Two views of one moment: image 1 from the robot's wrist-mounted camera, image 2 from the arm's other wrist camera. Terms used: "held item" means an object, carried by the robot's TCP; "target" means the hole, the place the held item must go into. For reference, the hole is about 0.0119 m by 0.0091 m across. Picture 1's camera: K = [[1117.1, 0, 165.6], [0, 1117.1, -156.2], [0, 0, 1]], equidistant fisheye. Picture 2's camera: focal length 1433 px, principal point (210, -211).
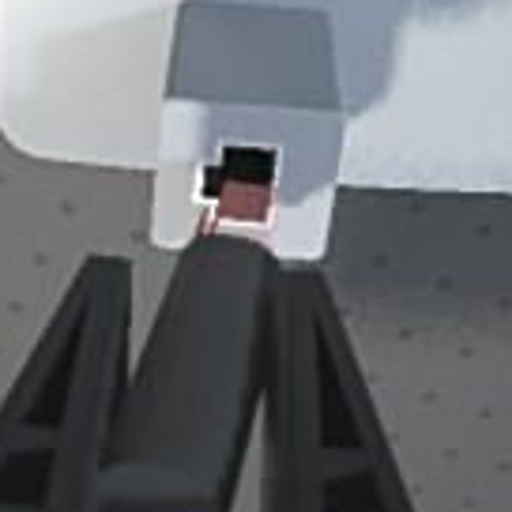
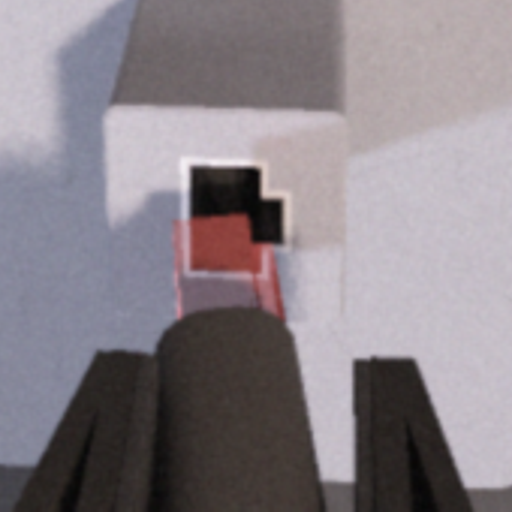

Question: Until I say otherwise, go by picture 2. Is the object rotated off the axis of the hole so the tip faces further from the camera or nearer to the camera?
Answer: nearer

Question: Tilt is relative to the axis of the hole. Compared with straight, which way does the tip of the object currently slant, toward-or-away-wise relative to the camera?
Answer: Toward the camera

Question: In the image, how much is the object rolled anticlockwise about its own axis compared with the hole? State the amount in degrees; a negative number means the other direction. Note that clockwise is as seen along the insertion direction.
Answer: 1

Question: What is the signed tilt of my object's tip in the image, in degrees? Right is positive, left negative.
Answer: -9°

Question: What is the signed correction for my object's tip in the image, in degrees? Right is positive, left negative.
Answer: 9°
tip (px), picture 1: (249, 223)
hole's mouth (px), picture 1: (245, 185)
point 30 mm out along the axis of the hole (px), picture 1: (240, 347)
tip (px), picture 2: (211, 268)
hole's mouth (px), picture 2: (225, 219)
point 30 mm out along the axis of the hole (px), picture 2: (198, 456)
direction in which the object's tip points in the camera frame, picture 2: [-0.08, -0.36, 0.93]
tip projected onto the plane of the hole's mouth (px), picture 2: (218, 217)
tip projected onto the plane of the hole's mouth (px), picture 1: (250, 186)
